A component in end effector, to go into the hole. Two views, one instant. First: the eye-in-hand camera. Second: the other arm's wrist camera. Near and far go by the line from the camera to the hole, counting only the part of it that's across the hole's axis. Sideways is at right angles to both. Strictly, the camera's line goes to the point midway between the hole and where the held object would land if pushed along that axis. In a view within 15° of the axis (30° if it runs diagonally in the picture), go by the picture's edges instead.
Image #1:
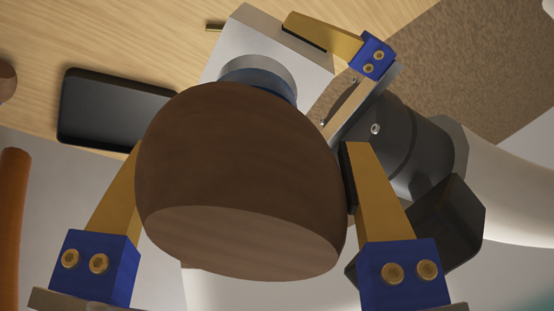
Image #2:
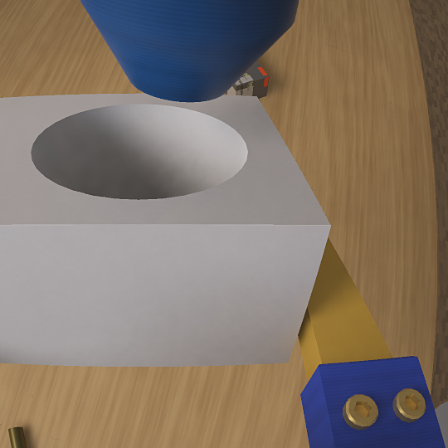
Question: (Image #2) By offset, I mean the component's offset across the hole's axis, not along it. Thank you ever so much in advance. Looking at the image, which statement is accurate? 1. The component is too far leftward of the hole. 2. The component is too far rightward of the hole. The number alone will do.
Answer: 2

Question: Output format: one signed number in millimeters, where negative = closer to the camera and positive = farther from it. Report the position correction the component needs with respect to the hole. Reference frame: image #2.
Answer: -3.0

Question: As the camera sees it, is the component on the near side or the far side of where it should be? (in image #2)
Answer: the far side

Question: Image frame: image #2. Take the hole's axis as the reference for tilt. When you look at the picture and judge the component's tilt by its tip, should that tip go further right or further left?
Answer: The tip should go further right.

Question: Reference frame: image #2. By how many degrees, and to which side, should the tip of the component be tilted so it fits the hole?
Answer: 4° to the right

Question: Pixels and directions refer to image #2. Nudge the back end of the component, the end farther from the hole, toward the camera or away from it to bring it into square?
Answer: Away from it
